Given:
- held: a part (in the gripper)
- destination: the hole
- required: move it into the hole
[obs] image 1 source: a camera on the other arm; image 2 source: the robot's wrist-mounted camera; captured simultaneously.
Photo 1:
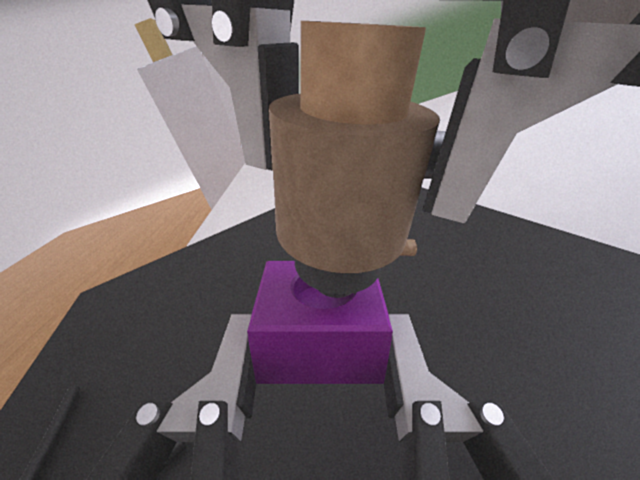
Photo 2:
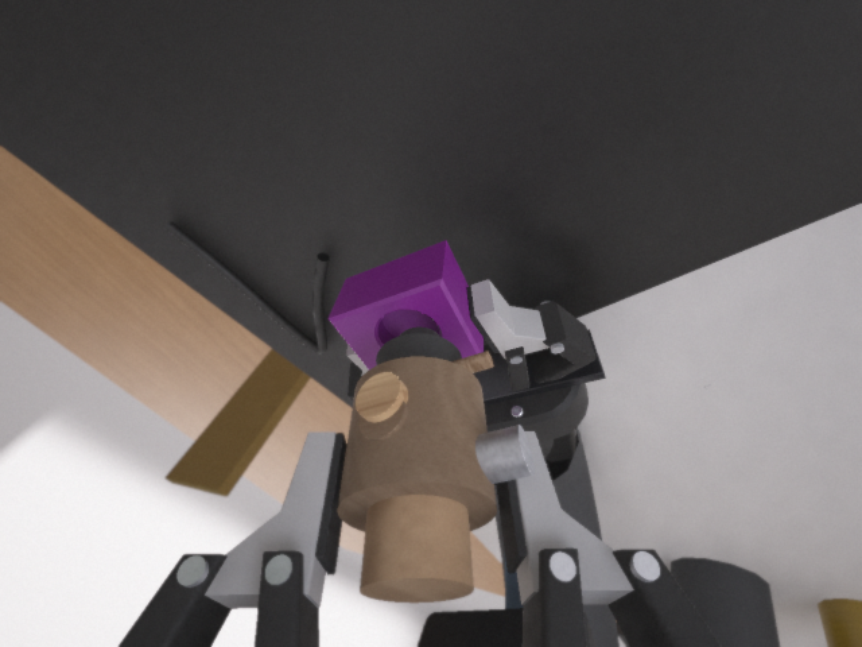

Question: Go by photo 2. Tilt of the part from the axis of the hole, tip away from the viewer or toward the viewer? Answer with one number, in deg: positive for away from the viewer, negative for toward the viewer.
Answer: -5
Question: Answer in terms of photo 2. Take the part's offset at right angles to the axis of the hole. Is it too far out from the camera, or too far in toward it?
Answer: Too far in toward the camera, 0.8 mm.
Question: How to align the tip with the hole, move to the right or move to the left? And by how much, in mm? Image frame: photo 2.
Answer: 3.7 mm left
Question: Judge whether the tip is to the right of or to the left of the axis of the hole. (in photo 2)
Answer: right
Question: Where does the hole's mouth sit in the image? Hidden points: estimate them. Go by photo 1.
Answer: (323, 285)
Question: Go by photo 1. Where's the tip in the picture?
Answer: (335, 281)
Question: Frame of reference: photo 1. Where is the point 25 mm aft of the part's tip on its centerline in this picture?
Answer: (342, 213)
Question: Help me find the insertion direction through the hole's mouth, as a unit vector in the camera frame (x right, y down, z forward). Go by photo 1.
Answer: [0.00, 0.87, 0.50]
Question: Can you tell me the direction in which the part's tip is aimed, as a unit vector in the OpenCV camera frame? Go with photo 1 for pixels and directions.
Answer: [-0.04, 0.80, 0.60]
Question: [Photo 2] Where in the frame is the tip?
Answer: (419, 341)
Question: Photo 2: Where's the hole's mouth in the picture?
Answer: (408, 336)
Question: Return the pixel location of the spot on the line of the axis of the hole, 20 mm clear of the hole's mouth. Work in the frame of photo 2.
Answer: (399, 384)
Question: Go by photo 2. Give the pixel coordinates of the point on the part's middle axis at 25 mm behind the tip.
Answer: (418, 412)
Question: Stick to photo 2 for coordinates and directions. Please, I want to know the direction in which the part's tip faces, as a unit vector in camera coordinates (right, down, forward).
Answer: [-0.01, -0.71, 0.70]
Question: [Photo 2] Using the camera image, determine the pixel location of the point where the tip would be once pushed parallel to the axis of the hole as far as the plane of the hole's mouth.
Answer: (420, 336)
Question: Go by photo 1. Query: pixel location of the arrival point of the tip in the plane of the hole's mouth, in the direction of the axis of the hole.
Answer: (335, 288)
